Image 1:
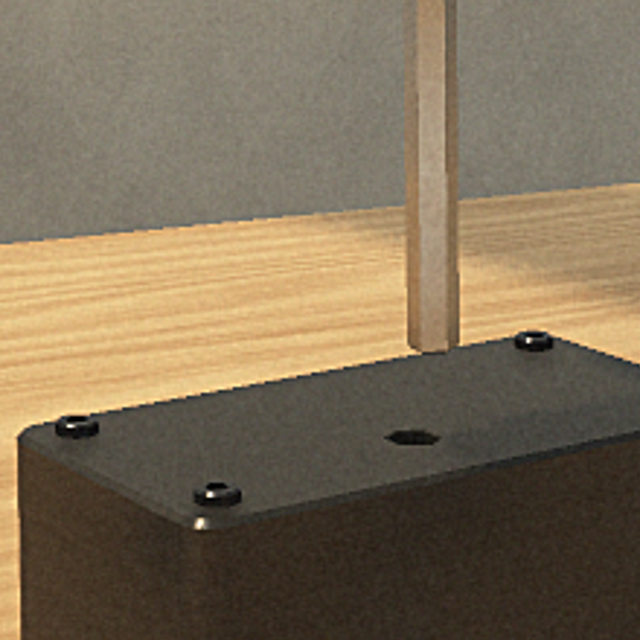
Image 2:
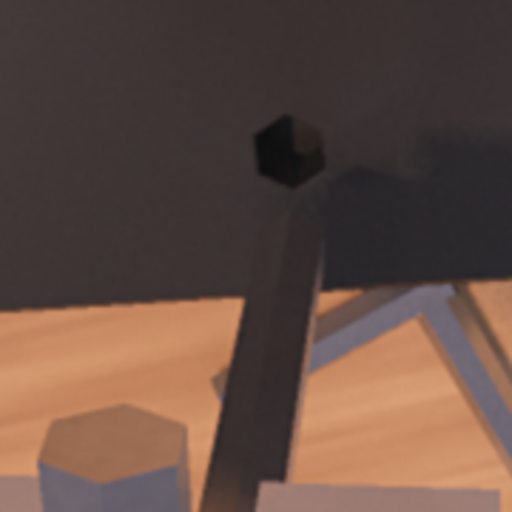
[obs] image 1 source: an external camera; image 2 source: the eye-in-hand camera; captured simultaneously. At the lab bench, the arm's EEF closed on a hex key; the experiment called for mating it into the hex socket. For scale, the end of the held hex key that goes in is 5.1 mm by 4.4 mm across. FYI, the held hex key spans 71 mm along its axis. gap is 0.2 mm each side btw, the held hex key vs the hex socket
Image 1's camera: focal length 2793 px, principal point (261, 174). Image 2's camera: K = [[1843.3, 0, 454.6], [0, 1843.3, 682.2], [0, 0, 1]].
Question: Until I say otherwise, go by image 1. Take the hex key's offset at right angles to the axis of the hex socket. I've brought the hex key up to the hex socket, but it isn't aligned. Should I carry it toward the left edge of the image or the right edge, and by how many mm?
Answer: The left edge, 1.8 mm

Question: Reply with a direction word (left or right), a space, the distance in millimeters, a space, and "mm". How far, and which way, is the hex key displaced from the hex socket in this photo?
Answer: right 1.8 mm

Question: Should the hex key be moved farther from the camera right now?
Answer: Yes

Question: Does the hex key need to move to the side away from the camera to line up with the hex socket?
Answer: Yes

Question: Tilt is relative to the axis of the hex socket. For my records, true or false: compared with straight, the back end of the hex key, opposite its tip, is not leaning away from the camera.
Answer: True
